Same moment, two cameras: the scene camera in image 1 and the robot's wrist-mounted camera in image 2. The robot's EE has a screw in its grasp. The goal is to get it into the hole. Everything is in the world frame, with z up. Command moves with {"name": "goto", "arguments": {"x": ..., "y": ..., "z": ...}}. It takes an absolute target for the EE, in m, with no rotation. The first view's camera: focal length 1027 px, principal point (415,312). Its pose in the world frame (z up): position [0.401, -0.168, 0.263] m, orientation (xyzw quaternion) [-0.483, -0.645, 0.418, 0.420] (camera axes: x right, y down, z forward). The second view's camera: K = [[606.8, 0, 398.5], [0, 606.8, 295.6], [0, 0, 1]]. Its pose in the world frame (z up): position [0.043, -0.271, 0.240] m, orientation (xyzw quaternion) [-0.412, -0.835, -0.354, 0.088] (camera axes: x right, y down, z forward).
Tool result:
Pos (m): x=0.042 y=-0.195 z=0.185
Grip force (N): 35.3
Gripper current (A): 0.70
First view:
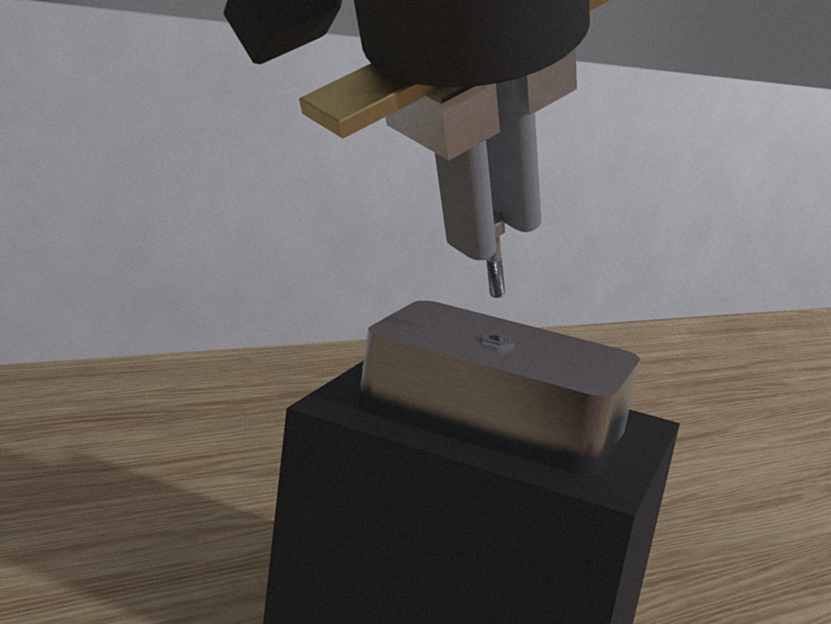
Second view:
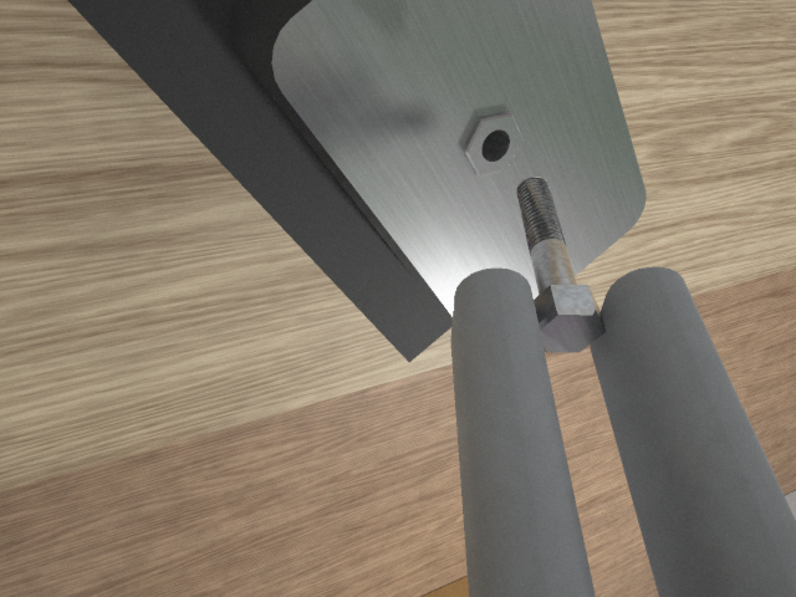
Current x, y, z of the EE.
x=0.042 y=-0.195 z=0.185
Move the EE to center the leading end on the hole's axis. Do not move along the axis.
{"name": "goto", "arguments": {"x": 0.038, "y": -0.193, "z": 0.185}}
